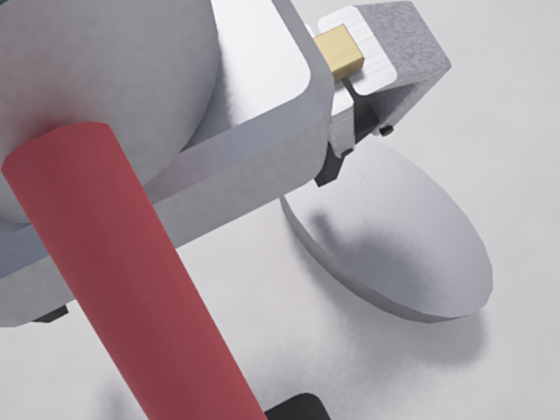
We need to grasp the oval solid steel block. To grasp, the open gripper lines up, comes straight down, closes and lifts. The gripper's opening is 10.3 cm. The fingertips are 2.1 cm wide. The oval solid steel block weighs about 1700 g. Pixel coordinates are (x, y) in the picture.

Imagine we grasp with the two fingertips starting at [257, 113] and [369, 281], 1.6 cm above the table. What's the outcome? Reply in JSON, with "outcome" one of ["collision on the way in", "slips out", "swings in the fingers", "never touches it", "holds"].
{"outcome": "collision on the way in"}
